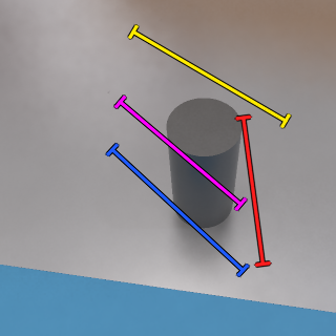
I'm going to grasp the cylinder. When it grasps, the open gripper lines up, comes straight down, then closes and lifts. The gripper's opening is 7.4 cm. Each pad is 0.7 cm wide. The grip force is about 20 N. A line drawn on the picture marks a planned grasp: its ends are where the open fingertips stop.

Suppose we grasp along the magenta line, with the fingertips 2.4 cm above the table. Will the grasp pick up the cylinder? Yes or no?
Yes
